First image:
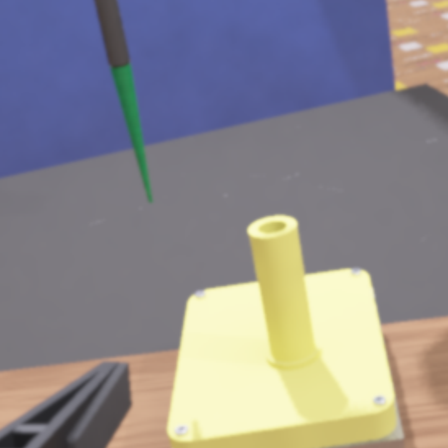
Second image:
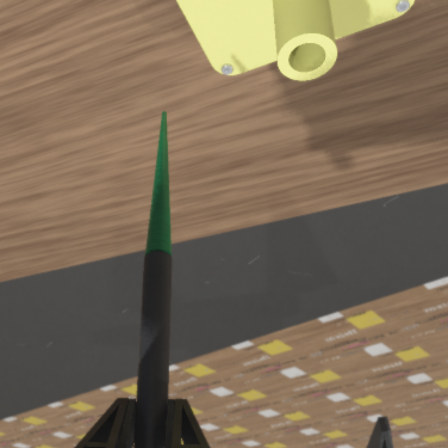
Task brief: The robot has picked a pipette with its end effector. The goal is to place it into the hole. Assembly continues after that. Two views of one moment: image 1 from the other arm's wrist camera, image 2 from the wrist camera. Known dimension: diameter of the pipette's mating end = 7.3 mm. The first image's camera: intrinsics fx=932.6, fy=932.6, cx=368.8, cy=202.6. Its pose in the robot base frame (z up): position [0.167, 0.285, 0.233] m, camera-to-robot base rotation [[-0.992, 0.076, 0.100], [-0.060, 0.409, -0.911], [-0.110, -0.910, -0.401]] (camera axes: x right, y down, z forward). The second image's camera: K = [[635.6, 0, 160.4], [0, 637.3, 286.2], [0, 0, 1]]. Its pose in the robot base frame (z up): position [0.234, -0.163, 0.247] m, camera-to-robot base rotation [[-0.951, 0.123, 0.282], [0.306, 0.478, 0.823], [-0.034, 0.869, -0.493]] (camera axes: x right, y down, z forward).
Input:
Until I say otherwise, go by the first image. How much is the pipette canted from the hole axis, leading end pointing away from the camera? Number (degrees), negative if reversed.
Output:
0
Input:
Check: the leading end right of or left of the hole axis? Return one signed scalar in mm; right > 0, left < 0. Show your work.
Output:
Leading end at (150, 202), hole at (272, 227)
Gap along the axis ≈ 12.8 mm
Pushed straight in, it lands at (157, 233)
Its miss has a component of 113.8 px left
Scale that way ≈ 2.71 px/mm
Offset = 113.8 / 2.71 = 42.0 mm
So: -42.0
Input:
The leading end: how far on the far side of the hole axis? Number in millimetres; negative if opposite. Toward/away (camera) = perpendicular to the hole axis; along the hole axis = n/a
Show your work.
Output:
The first image: leading end at (150, 202), hole at (272, 227)
The second image: leading end at (164, 113), hole at (306, 57)
Let g be the gap along the axis, d the offset away from the first image's camera, and s the offset to the right in the first image
s ≈ -41.9 mm
In the first image it looks 16.6 mm out along the axis: 0.91 g + 0.41 d + 0.03 s = 16.6
In the second image it looks 7.7 mm out along the axis: 0.66 g - 0.71 d - 0.23 s = 7.7
Solving: g = 13.0 mm, d = 14.8 mm
So: 14.8
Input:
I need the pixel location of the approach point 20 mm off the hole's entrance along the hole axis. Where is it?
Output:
(264, 177)
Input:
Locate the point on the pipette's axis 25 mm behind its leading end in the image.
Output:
(136, 139)
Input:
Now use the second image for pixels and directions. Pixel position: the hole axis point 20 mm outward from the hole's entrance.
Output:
(312, 105)
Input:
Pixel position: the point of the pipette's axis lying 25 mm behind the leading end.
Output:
(161, 176)
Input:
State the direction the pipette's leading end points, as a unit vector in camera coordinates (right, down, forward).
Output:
[0.03, -0.87, 0.49]
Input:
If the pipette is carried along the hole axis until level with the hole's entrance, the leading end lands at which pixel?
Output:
(165, 83)
